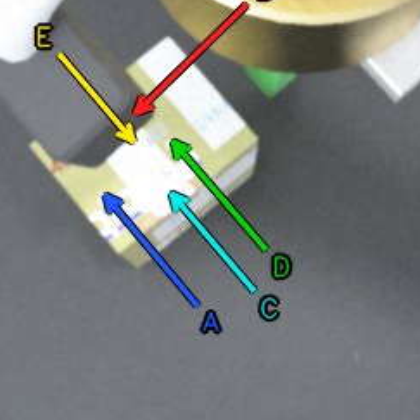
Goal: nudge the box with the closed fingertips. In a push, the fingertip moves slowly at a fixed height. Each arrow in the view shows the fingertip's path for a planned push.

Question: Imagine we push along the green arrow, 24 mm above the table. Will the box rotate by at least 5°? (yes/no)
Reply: yes
